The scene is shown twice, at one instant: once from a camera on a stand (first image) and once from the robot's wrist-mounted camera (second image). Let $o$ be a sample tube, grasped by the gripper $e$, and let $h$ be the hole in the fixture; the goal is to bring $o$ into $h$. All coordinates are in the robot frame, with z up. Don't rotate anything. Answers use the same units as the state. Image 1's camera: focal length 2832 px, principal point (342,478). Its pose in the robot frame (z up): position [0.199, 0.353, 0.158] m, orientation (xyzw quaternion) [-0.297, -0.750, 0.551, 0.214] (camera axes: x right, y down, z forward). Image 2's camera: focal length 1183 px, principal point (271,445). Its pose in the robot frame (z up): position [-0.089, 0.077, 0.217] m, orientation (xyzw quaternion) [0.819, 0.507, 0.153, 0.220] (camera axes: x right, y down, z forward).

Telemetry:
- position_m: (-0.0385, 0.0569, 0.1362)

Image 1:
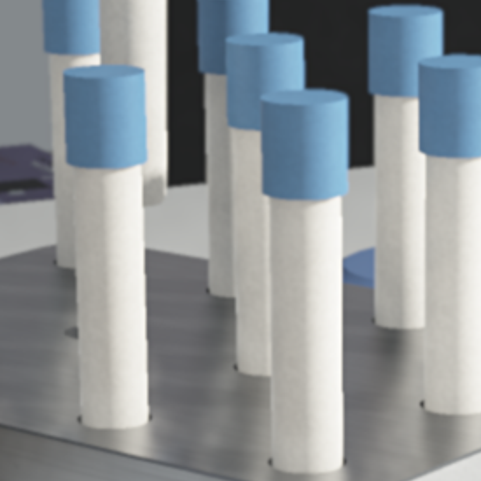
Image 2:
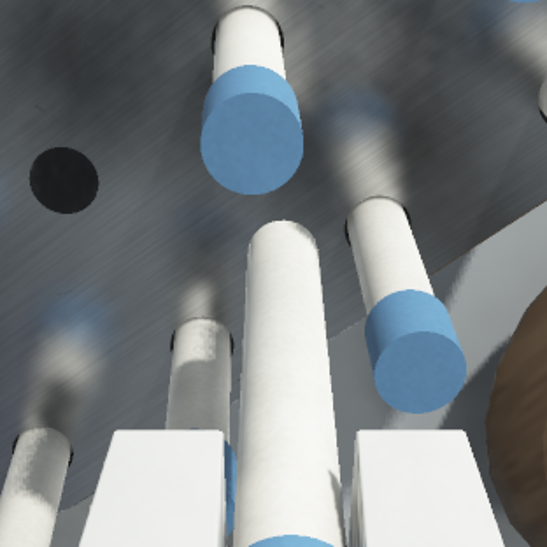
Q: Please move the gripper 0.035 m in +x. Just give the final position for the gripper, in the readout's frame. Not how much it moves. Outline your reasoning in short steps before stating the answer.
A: Now at (-0.0385, 0.0569, 0.1362)
Move by (0.0350, 0.0000, 0.0000)
x: -0.0385 + 0.0350 = -0.0035
y: 0.0569 + 0.0000 = 0.0569
z: 0.1362 + 0.0000 = 0.1362
Answer: (-0.0035, 0.0569, 0.1362)
